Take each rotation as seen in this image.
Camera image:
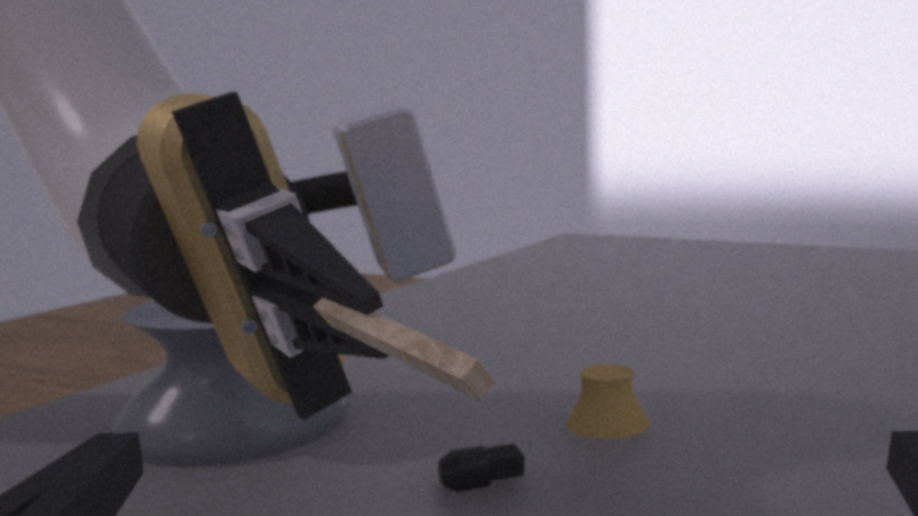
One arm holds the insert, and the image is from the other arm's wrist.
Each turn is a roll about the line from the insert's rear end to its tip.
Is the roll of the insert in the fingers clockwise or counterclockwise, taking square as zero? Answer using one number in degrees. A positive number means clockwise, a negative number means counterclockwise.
-20
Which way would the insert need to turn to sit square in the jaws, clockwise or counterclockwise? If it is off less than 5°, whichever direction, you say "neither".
clockwise
